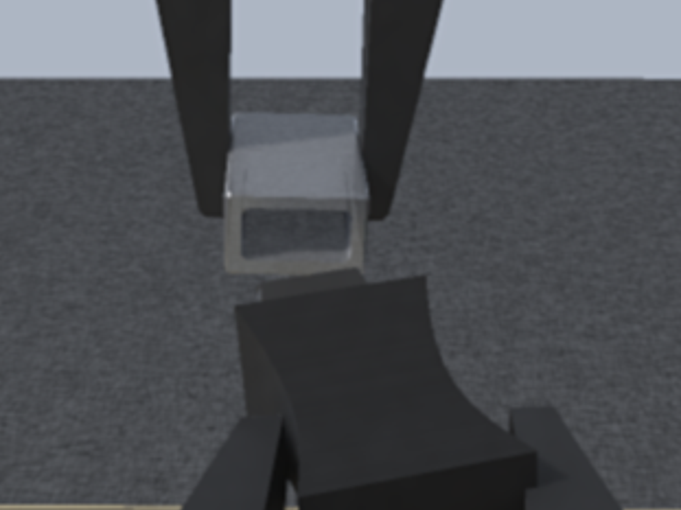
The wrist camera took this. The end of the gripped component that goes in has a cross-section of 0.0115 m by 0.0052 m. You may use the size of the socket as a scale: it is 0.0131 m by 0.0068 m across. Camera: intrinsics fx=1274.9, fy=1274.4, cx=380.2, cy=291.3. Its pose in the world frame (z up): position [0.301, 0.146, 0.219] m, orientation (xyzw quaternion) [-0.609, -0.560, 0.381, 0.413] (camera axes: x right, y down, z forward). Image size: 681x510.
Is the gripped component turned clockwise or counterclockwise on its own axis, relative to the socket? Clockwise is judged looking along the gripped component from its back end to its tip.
Counterclockwise

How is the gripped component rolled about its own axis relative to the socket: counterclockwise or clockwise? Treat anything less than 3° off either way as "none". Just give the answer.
Counterclockwise

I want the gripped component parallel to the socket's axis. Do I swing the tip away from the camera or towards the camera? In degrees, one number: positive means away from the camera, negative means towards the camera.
+1

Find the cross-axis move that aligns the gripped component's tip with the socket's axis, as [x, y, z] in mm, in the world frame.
[0.1, -1.3, 1.5]

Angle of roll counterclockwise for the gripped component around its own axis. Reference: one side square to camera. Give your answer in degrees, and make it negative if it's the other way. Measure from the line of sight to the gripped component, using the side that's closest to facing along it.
-17

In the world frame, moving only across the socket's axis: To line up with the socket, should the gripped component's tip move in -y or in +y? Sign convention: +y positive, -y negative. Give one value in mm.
-1.3

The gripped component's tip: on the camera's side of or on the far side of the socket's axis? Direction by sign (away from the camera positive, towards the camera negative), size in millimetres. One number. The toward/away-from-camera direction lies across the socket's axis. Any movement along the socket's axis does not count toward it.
+1.5

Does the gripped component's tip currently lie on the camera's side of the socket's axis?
No

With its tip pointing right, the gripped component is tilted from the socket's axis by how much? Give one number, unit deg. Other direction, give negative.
-10

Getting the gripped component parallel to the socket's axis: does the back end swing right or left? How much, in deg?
Left, 10°

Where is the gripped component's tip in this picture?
(309, 294)

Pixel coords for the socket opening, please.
(296, 235)

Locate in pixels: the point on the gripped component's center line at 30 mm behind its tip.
(376, 445)

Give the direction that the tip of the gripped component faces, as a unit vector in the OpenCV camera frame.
[-0.25, -0.46, 0.85]

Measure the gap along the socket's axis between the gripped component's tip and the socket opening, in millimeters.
12.5 mm

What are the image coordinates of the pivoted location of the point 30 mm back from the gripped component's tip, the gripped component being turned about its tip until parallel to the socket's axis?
(316, 445)

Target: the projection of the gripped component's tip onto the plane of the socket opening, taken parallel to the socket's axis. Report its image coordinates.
(307, 246)

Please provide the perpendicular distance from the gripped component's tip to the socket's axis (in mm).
2.0 mm
